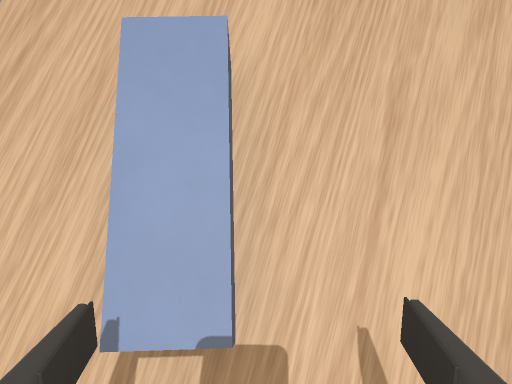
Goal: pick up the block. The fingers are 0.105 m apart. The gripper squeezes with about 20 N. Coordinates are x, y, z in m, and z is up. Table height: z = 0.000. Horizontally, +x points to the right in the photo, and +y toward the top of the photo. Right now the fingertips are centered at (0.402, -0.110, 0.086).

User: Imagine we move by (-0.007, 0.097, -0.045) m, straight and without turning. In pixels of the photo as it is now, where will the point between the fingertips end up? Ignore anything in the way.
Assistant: (235, 119)

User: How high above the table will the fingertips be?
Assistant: 0.041 m

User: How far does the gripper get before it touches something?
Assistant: About 0.081 m
